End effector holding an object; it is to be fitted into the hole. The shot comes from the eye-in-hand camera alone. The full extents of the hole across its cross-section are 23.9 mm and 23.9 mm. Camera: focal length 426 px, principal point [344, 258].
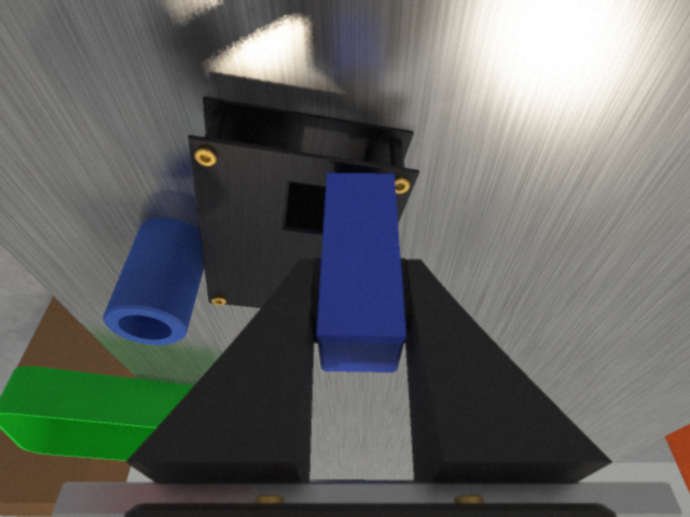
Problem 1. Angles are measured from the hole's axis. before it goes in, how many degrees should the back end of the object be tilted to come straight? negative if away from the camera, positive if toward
+2°
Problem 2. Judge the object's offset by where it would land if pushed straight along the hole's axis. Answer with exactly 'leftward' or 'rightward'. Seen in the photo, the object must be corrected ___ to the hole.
leftward
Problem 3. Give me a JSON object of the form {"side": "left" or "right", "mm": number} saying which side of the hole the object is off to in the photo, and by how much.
{"side": "right", "mm": 14}
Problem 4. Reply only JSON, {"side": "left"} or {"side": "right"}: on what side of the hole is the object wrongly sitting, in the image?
{"side": "right"}
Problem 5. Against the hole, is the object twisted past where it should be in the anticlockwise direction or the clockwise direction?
anticlockwise
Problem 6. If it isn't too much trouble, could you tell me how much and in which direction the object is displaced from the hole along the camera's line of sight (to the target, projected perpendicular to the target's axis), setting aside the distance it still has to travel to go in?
16 mm toward the camera
